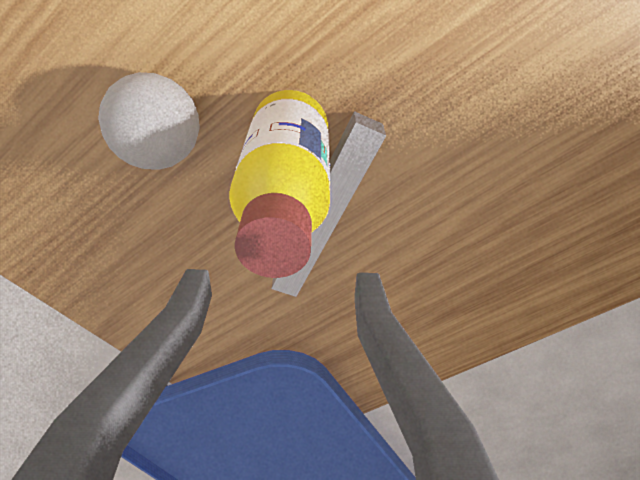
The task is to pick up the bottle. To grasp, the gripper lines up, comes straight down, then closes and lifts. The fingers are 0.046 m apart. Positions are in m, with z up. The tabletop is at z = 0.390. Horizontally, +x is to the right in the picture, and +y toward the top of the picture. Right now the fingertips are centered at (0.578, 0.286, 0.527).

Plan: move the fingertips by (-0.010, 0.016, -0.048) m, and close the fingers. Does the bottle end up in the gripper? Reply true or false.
false

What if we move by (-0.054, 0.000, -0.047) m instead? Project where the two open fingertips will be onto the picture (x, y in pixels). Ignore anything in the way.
(100, 205) and (215, 207)

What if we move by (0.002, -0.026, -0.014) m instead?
(232, 310) and (353, 312)

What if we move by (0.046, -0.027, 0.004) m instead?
(353, 350) and (485, 352)

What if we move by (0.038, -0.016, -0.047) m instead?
(327, 237) and (436, 240)

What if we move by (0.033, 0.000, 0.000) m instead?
(314, 284) and (458, 286)

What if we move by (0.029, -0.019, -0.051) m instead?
(306, 237) and (412, 240)
